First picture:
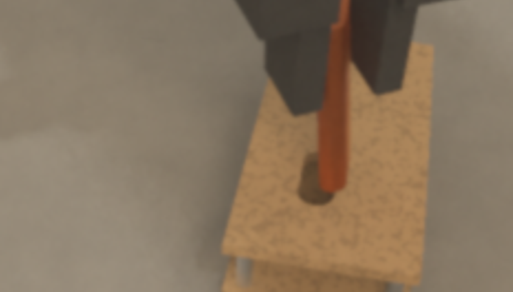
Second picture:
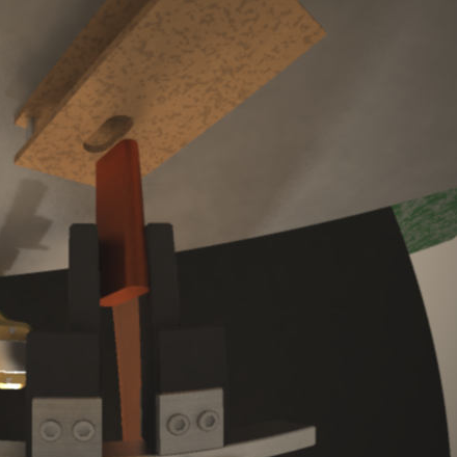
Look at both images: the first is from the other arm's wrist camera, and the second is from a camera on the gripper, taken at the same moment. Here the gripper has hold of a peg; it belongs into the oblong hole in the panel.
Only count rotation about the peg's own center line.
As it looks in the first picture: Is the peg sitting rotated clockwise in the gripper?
Yes
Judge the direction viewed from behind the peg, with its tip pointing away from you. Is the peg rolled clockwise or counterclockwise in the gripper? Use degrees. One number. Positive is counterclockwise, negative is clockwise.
-31
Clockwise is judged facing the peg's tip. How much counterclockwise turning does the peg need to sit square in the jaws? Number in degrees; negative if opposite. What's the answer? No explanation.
-31
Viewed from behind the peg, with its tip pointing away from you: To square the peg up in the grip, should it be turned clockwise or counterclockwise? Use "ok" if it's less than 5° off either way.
Counterclockwise
